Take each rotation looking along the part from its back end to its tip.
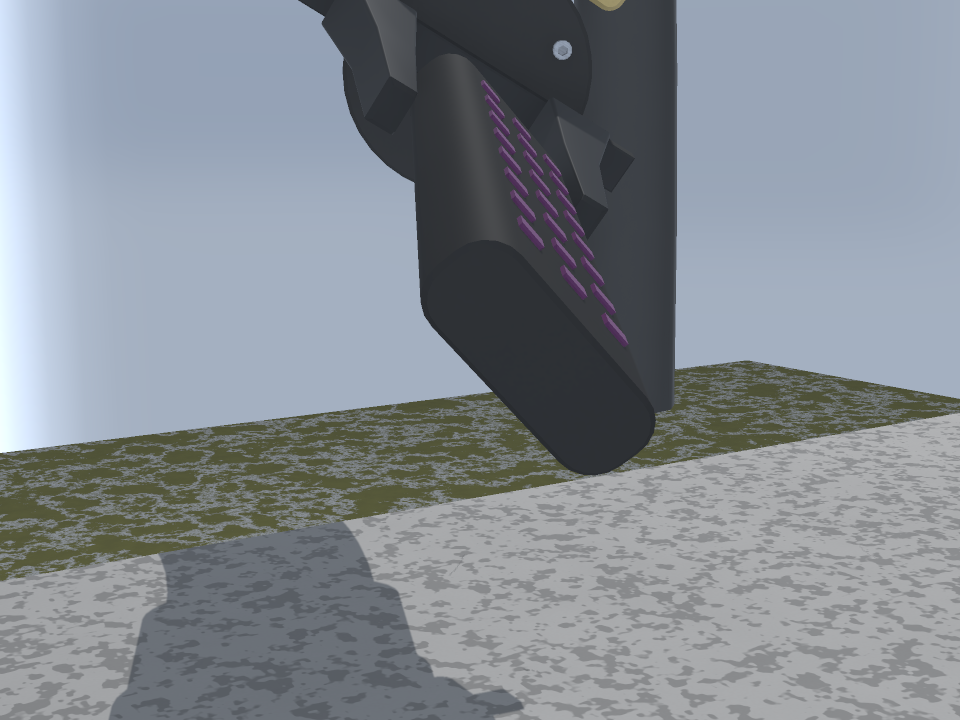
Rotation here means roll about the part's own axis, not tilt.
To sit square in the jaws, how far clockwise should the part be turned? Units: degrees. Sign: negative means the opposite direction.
18
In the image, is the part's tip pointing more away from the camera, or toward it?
Toward
